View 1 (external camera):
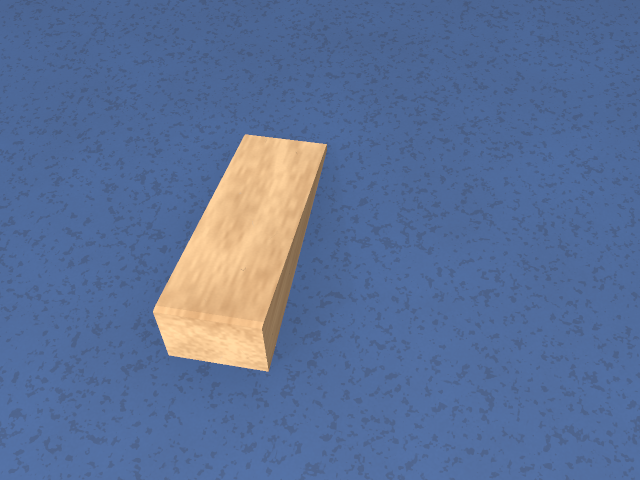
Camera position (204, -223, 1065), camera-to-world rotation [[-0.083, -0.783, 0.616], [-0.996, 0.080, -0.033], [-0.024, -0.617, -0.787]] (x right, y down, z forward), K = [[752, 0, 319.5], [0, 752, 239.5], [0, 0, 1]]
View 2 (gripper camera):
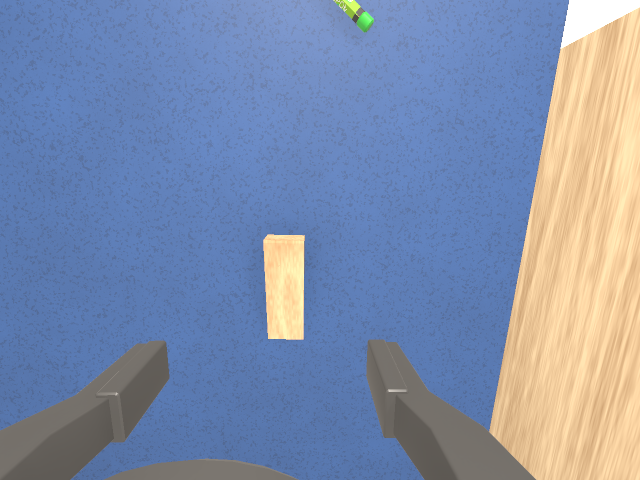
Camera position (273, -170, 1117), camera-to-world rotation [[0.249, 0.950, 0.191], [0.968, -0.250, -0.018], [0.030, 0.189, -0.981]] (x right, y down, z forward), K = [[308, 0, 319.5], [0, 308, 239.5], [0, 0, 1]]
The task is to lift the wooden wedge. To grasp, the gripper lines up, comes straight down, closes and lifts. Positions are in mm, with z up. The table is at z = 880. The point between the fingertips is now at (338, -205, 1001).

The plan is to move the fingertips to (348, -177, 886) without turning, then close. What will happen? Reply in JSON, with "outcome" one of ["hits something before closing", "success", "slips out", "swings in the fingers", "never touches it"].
{"outcome": "hits something before closing"}
